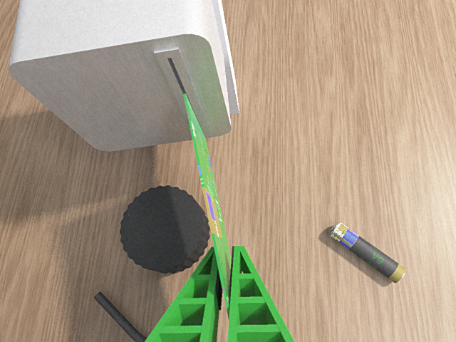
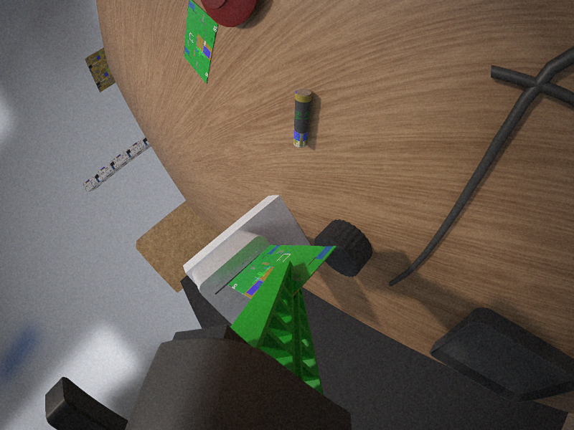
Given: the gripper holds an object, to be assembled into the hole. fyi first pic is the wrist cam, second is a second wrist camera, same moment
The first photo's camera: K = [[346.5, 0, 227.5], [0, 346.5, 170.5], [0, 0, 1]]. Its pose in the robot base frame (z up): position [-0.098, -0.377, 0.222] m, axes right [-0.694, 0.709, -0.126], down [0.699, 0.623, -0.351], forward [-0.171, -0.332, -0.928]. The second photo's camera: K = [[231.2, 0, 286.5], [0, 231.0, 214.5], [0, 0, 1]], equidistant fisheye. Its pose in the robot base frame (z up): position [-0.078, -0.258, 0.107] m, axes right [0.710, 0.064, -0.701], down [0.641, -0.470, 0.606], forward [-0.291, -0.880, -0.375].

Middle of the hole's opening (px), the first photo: (187, 99)
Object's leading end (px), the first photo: (196, 120)
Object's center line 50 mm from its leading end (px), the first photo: (218, 226)
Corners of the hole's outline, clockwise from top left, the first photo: (167, 59), (171, 59), (200, 127), (198, 128)
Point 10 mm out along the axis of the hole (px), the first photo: (188, 119)
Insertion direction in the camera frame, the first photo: [-0.09, -0.93, 0.36]
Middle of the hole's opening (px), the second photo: (238, 274)
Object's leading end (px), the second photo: (249, 264)
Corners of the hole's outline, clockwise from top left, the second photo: (215, 293), (259, 254), (260, 255), (216, 294)
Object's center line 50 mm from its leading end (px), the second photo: (277, 271)
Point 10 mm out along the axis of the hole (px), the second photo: (241, 277)
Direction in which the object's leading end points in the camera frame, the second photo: [-0.53, 0.10, 0.84]
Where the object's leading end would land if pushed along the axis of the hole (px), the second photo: (248, 263)
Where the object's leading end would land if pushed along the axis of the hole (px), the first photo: (196, 114)
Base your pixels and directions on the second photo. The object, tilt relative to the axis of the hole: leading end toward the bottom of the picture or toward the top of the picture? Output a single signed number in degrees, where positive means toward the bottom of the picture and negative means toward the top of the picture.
9
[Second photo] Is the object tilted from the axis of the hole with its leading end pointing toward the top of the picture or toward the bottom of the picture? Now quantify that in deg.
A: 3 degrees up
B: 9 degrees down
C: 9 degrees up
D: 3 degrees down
B
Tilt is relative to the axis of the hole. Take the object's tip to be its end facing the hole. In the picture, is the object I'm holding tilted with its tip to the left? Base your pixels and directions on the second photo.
Yes
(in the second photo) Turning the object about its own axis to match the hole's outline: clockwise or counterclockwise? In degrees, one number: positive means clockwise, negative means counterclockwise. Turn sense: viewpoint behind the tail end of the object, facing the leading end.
-1
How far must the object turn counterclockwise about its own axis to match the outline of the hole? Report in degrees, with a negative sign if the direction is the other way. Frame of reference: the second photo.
1
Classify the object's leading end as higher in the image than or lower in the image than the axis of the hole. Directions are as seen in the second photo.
Higher
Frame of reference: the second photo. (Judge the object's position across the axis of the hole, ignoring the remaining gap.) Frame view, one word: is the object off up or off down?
up
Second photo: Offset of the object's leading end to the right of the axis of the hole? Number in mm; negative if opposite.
10.4
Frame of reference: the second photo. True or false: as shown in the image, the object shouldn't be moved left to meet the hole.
False
